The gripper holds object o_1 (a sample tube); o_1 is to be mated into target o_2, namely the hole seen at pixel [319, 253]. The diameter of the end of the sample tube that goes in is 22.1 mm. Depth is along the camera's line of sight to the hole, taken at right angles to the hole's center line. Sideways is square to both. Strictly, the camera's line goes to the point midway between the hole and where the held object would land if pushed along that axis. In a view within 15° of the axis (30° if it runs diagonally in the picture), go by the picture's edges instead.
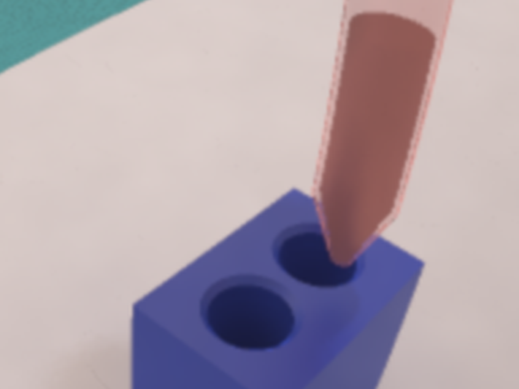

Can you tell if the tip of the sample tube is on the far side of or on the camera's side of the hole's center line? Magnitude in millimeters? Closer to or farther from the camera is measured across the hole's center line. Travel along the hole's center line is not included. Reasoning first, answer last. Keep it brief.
Tip at (341, 258), hole at (319, 253)
Gap along the axis ≈ 8.9 mm
Pushed straight in, it lands at (334, 283)
Its miss has a component of 24.6 px towards the camera
Scale that way ≈ 2.44 px/mm
Offset = 24.6 / 2.44 = 10.1 mm
Final answer: camera's side, 10.1 mm
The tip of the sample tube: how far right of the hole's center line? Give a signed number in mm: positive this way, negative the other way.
6.1
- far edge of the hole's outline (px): (325, 229)
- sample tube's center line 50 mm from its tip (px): (380, 89)
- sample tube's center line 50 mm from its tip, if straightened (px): (380, 89)
